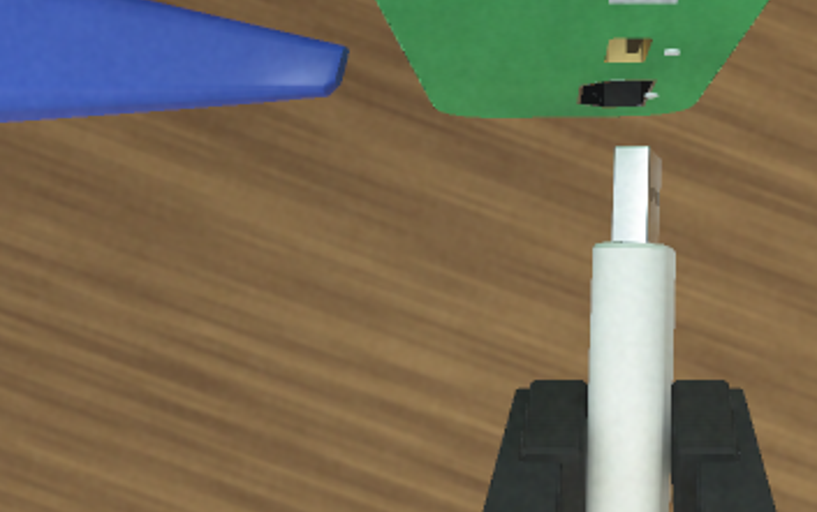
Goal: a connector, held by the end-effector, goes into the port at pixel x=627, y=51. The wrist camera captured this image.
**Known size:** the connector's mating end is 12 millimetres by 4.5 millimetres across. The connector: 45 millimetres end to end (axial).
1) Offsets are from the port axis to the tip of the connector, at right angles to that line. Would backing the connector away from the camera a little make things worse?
Yes

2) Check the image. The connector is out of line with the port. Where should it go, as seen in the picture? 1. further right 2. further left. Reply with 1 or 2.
2

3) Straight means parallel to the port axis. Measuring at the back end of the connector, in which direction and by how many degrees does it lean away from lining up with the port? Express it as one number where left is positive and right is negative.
+3°

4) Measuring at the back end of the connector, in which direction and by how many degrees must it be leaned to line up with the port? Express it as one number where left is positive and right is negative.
-3°

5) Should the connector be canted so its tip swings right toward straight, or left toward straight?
Left
